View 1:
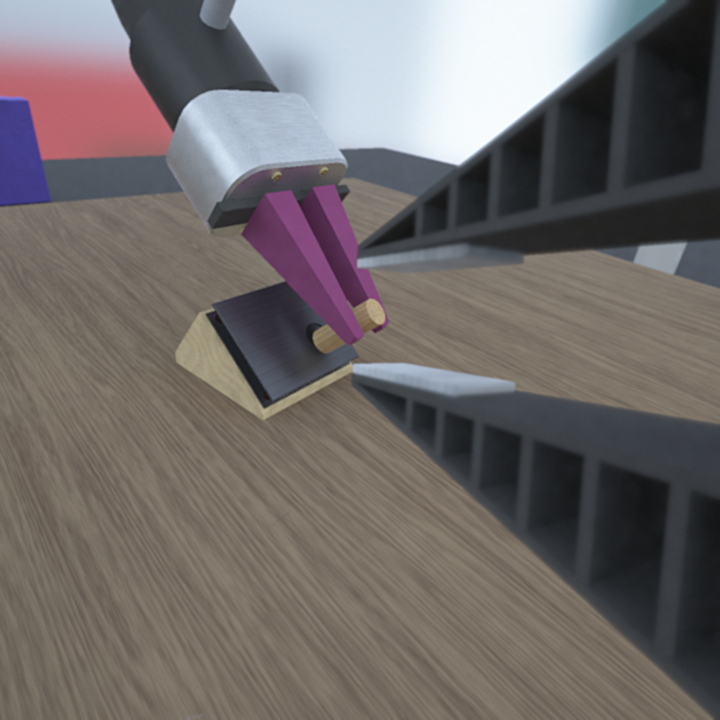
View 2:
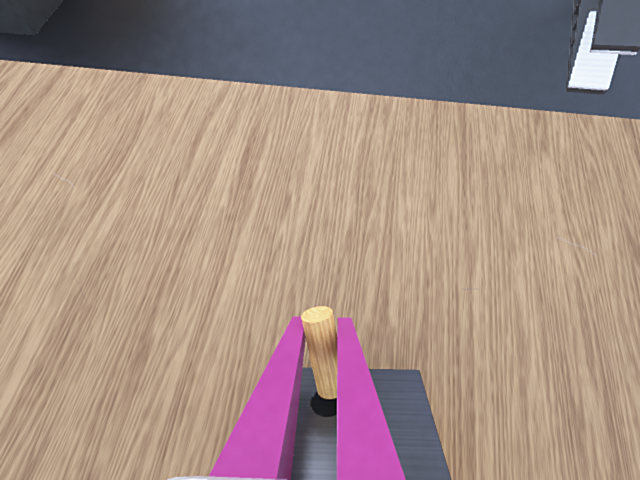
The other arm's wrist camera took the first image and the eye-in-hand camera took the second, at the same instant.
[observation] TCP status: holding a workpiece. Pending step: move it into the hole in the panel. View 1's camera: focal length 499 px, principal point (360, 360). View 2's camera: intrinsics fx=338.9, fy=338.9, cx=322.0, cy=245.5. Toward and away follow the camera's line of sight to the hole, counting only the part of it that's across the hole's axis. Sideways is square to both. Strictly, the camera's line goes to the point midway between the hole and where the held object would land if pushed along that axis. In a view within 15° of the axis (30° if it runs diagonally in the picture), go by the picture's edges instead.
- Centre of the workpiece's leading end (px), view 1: (322, 341)
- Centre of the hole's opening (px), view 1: (317, 335)
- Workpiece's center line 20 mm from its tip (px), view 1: (347, 327)
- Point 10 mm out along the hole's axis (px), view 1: (326, 326)
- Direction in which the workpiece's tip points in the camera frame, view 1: [-0.72, 0.36, 0.60]
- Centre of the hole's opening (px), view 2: (326, 402)
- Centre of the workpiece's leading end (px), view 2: (332, 388)
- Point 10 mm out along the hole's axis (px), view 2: (326, 387)
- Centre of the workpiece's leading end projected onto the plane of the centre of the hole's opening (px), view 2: (331, 393)
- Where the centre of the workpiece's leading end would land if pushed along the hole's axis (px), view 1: (319, 344)

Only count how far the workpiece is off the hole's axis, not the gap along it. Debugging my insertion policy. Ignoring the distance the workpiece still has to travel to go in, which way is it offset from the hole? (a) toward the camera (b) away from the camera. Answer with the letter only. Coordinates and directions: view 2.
b

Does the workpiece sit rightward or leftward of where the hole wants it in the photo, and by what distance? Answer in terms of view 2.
Rightward, 2.5 mm

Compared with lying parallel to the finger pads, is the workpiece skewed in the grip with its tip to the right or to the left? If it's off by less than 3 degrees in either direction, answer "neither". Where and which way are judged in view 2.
Right

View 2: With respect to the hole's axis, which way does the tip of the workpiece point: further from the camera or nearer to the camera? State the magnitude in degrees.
Nearer, 9 degrees

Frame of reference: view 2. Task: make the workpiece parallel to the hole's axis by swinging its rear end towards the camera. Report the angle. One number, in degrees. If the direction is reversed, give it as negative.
9

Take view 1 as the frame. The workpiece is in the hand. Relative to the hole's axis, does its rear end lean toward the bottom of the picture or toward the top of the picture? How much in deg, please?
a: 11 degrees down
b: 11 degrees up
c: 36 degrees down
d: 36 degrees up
a

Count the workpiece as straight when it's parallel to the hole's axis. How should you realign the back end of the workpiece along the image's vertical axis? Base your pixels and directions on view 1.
Tilt it up
